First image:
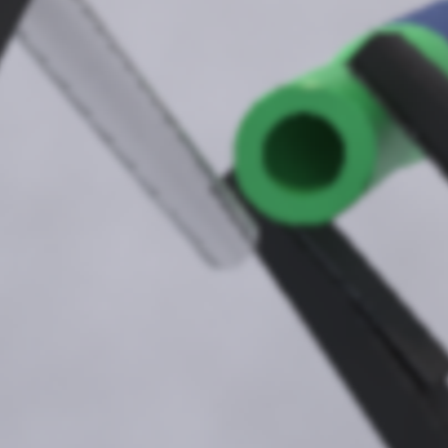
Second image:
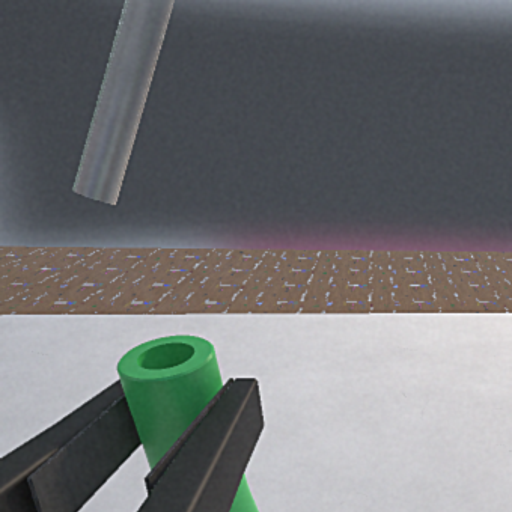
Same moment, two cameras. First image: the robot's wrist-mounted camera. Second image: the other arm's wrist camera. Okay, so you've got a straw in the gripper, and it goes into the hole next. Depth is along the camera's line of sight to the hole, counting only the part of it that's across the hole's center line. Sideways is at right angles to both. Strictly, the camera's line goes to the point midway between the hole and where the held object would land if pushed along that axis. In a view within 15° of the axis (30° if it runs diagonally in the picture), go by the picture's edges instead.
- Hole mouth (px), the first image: (303, 153)
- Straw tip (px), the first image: (227, 241)
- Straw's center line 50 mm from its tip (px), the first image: (61, 31)
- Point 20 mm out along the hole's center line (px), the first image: (254, 184)
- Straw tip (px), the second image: (94, 197)
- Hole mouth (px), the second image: (166, 355)
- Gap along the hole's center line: 30.3 mm
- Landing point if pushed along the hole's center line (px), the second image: (145, 364)
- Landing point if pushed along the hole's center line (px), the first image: (305, 187)
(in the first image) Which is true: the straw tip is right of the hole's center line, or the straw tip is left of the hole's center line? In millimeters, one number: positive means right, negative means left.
0.3
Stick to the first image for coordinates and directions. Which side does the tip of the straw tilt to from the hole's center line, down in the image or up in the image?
Down
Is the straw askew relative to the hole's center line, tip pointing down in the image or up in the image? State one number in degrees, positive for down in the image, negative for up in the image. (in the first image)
30
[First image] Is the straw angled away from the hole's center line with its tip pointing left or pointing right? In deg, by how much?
0 deg
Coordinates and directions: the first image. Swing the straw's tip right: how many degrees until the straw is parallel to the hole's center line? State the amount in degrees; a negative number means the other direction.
0
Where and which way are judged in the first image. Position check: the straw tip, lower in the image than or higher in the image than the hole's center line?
Lower
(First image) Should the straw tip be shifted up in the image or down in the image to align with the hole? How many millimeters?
Up, 3.8 mm
